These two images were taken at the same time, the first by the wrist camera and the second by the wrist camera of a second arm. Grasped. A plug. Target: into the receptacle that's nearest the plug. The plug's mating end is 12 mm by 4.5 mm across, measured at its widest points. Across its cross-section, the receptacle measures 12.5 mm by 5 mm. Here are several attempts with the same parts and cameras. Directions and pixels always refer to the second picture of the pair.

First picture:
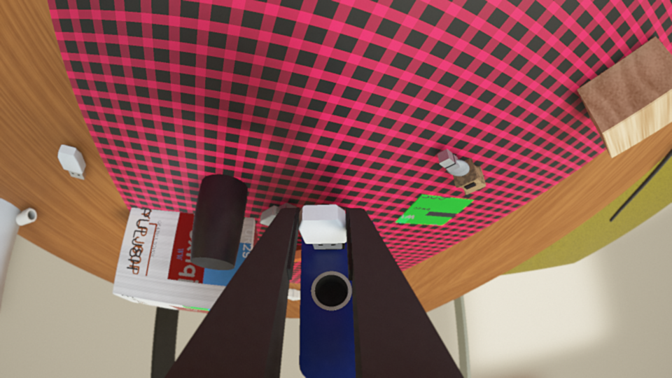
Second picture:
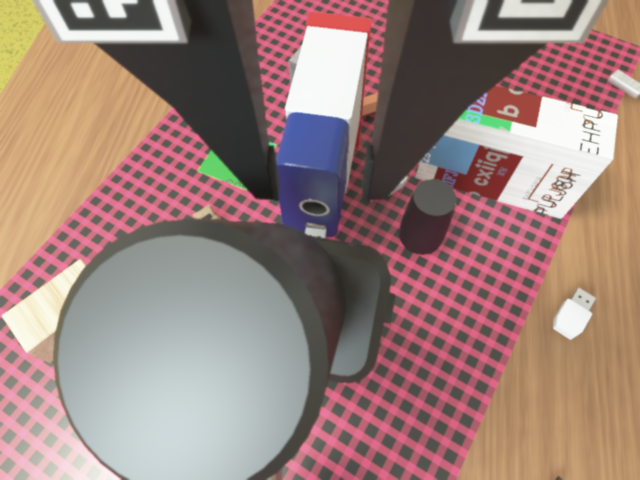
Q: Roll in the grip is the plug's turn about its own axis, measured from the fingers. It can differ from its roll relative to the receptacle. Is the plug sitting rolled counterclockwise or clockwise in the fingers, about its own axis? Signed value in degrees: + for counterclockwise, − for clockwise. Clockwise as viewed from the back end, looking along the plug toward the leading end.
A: 0
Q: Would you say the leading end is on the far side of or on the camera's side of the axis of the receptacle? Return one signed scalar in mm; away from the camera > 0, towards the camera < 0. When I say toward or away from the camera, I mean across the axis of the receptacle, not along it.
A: -1
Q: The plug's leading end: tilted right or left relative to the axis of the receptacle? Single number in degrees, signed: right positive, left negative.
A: -2
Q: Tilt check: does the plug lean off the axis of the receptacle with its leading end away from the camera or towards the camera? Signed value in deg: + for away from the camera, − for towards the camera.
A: 0
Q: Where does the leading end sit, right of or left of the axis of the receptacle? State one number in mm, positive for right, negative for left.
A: 1
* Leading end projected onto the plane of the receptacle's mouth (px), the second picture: (317, 225)
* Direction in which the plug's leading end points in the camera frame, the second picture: [0.13, -0.88, 0.45]

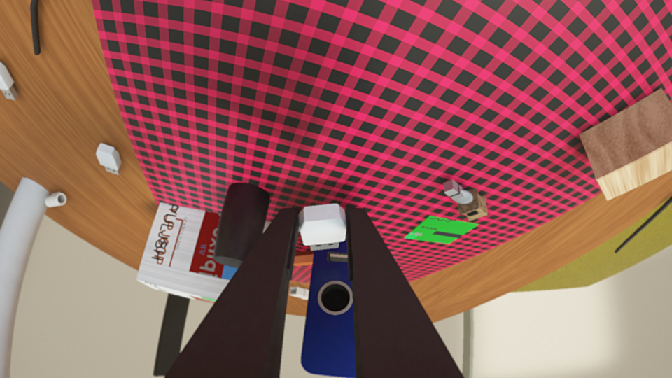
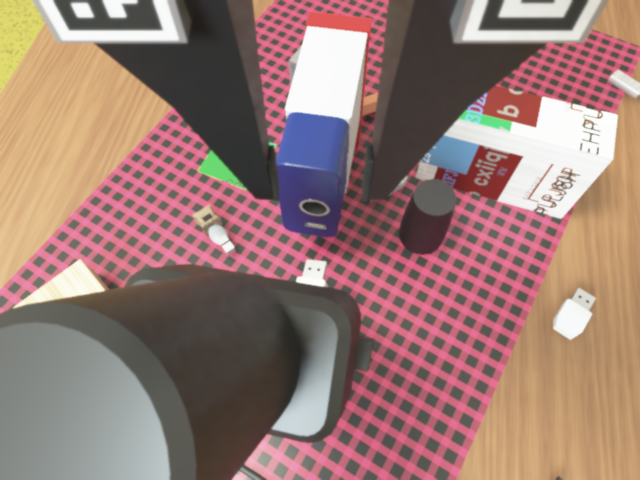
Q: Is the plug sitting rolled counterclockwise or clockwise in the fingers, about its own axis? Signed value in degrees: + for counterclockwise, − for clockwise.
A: 7
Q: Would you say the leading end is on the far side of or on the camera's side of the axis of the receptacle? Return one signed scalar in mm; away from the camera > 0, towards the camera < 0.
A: -3
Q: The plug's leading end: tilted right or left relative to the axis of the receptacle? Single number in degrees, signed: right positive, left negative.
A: 3
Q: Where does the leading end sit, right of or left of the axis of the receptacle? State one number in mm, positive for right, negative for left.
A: 6
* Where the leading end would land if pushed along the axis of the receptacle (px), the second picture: (324, 225)
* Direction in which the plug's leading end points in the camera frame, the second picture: [0.22, -0.87, 0.44]

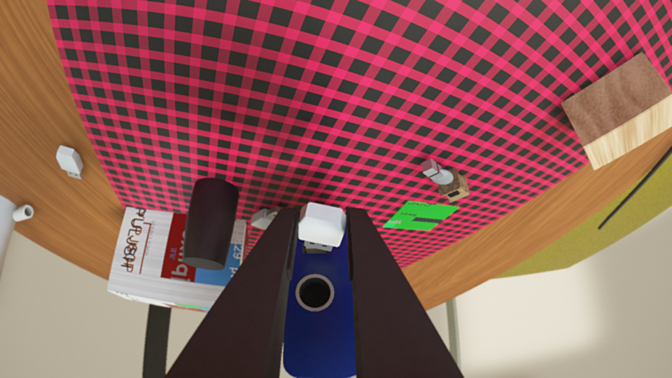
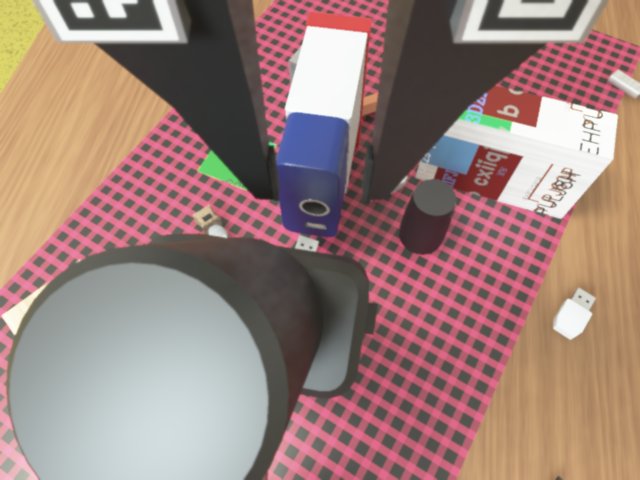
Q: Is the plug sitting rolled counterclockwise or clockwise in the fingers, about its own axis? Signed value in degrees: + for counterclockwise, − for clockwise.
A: -10
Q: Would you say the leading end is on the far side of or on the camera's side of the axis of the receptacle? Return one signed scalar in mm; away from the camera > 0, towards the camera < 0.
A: -1
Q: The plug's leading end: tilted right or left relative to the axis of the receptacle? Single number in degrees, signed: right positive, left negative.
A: 6
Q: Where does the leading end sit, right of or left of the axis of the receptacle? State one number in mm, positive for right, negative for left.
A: -2
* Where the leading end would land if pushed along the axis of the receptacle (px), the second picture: (312, 224)
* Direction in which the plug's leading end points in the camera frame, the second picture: [0.27, -0.86, 0.44]

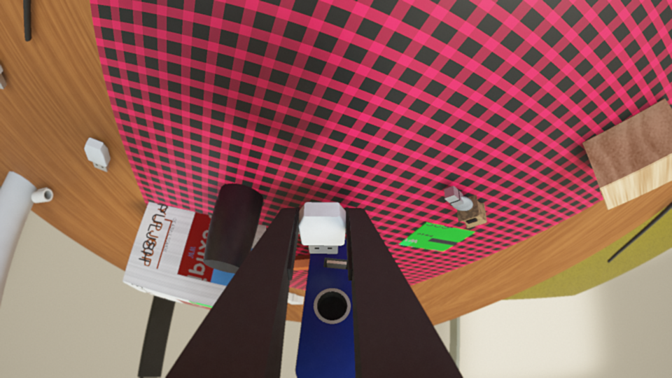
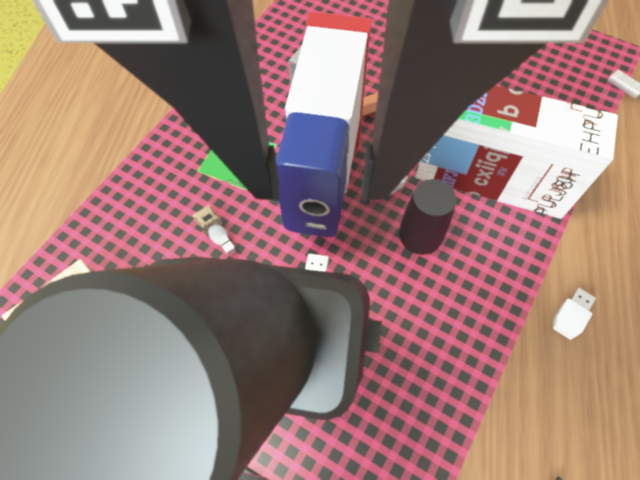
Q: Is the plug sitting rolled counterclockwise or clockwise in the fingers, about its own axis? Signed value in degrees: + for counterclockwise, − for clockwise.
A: 0
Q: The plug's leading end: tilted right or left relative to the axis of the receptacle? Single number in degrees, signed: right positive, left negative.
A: 0
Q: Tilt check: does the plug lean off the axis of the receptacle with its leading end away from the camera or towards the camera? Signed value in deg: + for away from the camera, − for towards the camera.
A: -4
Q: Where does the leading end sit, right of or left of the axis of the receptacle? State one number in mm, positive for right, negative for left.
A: 6
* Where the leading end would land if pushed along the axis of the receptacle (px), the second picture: (324, 227)
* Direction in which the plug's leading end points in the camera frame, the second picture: [0.17, -0.91, 0.37]
